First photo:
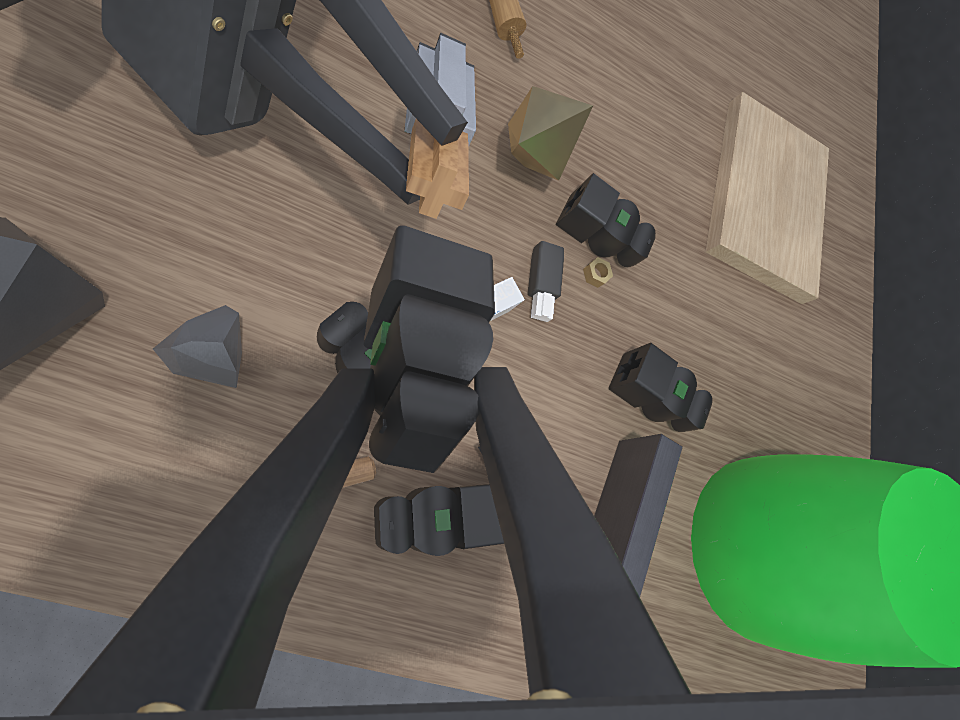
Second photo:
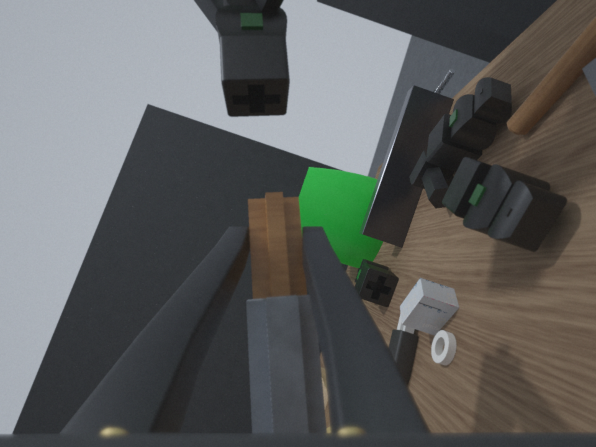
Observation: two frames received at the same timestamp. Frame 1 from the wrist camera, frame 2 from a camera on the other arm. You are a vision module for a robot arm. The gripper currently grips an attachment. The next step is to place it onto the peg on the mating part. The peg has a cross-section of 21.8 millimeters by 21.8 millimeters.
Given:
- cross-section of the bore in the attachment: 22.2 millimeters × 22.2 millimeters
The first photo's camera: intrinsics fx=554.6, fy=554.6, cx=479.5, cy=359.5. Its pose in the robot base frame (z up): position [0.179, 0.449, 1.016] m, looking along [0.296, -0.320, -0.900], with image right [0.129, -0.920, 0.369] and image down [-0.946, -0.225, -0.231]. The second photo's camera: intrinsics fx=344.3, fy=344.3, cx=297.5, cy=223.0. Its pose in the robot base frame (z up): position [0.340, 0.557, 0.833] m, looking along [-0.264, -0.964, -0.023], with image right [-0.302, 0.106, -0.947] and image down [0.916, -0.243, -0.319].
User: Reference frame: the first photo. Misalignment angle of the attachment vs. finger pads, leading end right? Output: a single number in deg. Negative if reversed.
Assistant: 0.8
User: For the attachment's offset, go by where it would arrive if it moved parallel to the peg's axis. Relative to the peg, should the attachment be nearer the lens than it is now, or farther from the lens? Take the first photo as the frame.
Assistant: Farther
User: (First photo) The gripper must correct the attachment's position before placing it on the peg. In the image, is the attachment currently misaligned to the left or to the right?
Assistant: To the left
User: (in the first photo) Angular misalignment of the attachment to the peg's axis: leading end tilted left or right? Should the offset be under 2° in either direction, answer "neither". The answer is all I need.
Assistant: neither
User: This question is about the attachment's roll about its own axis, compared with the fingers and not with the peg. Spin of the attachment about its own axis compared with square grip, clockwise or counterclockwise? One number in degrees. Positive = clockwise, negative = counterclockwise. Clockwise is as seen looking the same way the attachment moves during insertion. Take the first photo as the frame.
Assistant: 22.8
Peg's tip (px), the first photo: (437, 193)
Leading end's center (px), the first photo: (430, 274)
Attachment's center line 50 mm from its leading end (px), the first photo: (422, 414)
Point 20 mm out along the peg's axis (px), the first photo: (436, 228)
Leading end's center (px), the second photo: (256, 99)
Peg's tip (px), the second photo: (273, 200)
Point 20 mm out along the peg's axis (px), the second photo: (270, 158)
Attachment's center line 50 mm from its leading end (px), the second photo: (250, 10)
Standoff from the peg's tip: 48.4 mm
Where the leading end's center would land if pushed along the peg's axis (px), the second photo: (262, 199)
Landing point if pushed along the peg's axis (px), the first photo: (434, 180)
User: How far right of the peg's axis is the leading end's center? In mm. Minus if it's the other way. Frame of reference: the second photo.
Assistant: -4.5
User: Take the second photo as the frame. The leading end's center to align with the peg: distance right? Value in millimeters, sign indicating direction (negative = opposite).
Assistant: 4.5
